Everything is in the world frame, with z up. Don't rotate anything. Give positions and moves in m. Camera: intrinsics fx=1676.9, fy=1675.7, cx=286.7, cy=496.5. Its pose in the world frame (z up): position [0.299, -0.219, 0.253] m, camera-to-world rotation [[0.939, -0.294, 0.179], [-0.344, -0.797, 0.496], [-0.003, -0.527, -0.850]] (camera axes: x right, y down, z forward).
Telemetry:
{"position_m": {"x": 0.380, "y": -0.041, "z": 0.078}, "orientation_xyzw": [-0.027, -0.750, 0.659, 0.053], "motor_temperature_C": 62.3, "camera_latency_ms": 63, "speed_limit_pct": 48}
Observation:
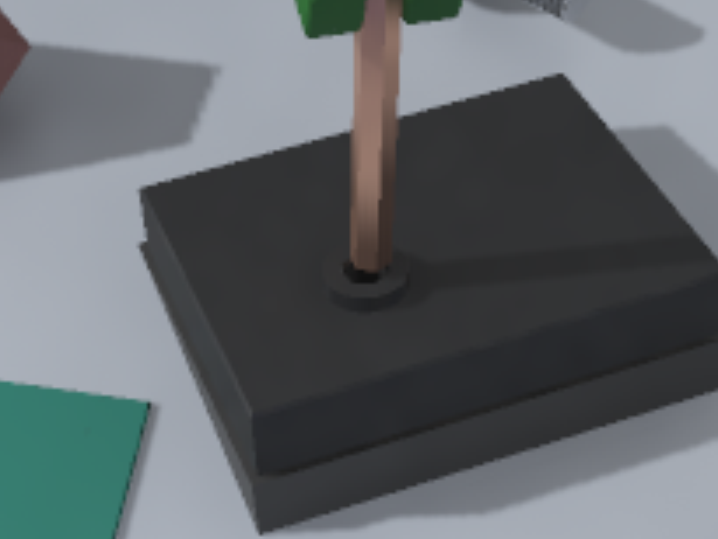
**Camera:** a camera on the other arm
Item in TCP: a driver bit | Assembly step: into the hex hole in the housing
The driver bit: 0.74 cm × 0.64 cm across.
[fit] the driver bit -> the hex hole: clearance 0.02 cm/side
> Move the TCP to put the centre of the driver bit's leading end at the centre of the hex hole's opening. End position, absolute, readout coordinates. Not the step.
{"x": 0.379, "y": -0.041, "z": 0.077}

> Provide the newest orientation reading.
[-0.027, -0.750, 0.659, 0.053]
